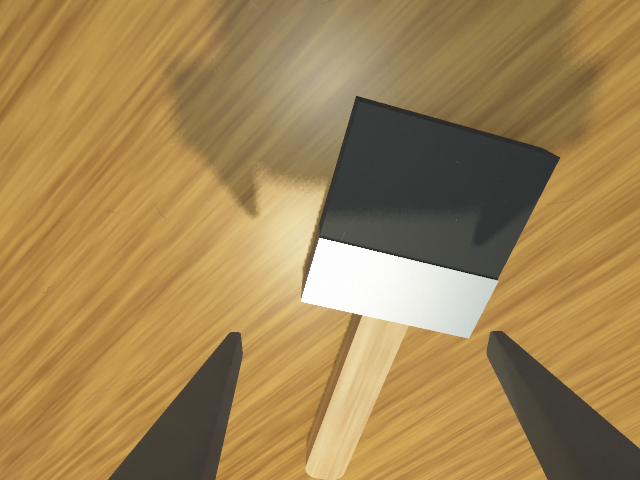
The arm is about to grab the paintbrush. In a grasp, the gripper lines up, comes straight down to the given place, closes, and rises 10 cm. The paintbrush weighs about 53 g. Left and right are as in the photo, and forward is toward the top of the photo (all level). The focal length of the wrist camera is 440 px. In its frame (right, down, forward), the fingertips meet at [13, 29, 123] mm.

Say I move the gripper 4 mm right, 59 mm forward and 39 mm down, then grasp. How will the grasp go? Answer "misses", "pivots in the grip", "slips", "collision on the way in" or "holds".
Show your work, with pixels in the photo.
Open fingertips: [260, 103] and [489, 102]
Their height above the table: 7 mm
Way in: clear.
The fingers overlap it by 5 mm from their tips.
They meet a corner or a slope.
That's too steep for friction to hold.
Answer: slips

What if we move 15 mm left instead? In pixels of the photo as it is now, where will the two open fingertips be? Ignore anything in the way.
[188, 344] and [434, 343]

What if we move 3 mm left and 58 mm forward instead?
[206, 137] and [515, 136]

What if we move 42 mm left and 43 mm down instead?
[146, 267] and [334, 267]

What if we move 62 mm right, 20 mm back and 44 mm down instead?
[421, 310] and [597, 309]

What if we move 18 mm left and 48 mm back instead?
[197, 460] and [407, 459]

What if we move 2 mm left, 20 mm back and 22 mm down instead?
[251, 348] and [452, 347]

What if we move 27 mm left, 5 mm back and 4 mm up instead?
[142, 368] and [392, 367]
